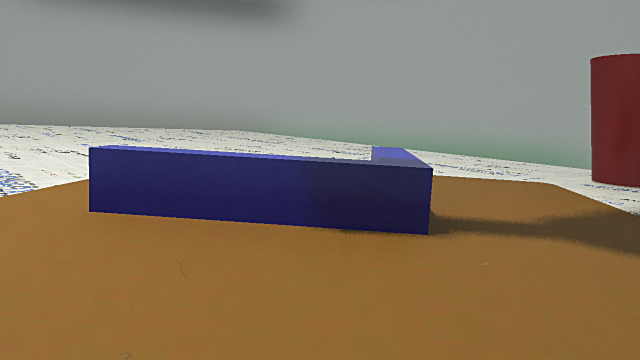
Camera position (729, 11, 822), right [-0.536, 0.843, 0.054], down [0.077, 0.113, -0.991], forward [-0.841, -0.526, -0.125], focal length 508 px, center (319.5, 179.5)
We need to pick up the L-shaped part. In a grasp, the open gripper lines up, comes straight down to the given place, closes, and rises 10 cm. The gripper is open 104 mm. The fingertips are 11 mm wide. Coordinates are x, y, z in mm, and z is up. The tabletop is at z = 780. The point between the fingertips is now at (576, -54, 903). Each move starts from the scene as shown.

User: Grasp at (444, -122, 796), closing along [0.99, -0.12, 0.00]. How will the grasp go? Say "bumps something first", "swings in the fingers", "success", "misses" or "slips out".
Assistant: slips out

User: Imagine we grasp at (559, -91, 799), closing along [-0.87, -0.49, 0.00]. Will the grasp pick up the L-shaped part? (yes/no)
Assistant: yes

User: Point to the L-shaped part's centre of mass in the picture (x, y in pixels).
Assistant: (328, 182)

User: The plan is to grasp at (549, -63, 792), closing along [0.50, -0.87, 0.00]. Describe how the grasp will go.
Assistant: A finger hits the L-shaped part on the way in.

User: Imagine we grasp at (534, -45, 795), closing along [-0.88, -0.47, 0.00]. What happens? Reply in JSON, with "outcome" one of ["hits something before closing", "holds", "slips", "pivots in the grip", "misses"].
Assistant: {"outcome": "misses"}

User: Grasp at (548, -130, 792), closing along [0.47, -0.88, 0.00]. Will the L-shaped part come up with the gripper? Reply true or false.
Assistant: false
